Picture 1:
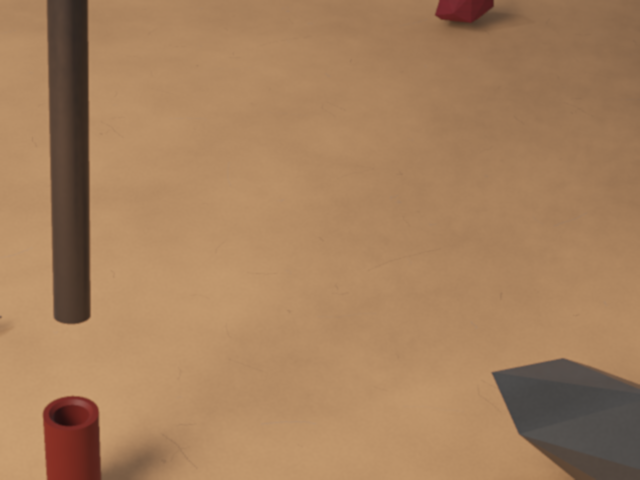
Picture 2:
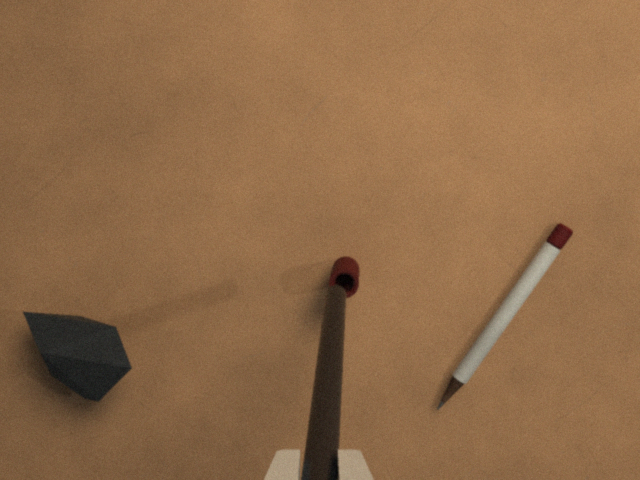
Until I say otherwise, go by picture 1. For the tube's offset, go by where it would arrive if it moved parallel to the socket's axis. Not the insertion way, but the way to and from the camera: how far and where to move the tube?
3 mm farther from the camera
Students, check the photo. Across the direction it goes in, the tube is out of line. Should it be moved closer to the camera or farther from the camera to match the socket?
Farther
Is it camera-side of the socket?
Yes.
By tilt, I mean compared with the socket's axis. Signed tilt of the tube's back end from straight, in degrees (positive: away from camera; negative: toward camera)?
+6.1°
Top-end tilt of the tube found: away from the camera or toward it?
The top end is tilted 6.1° away from the camera.
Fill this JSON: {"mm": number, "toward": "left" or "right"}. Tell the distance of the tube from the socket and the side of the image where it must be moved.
{"mm": 1, "toward": "left"}
